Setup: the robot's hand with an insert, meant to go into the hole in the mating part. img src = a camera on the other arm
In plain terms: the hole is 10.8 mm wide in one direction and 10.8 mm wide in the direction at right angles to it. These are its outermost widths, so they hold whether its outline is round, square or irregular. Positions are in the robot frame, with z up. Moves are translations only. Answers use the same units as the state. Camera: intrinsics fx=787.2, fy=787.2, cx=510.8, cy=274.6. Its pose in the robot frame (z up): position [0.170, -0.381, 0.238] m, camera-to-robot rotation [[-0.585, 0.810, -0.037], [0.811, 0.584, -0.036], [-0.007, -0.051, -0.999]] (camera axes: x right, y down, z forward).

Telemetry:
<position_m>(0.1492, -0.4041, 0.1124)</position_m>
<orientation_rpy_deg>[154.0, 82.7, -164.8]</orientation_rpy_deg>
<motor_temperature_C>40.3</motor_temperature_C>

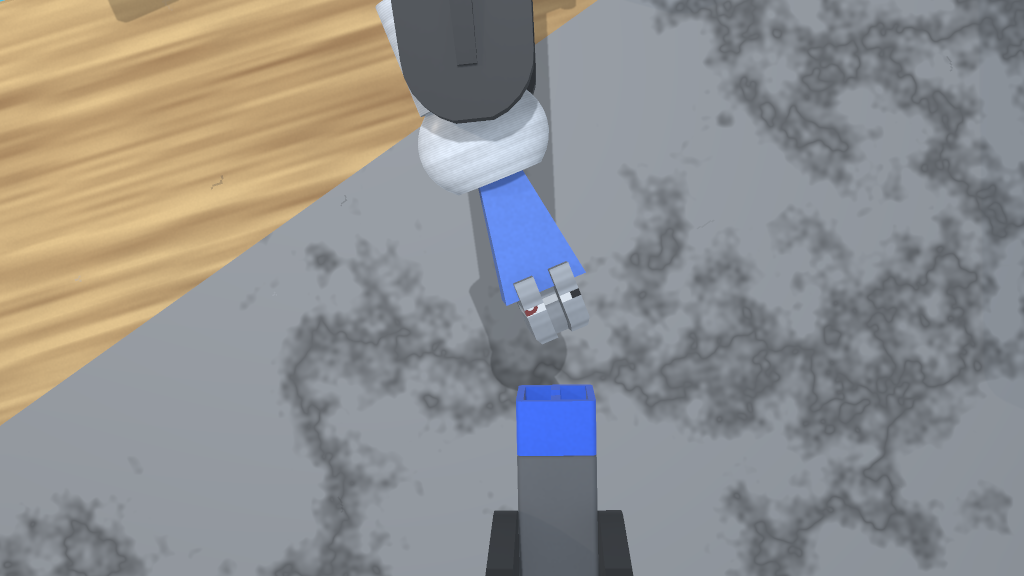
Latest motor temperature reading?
40.3 C

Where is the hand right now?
(0.1492, -0.4041, 0.1124)

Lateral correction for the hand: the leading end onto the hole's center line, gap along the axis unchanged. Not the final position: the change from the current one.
(0.0005, -0.0009, -0.0014)

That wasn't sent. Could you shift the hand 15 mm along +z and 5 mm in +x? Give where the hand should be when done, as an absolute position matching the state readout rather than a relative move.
(0.1542, -0.4041, 0.1274)
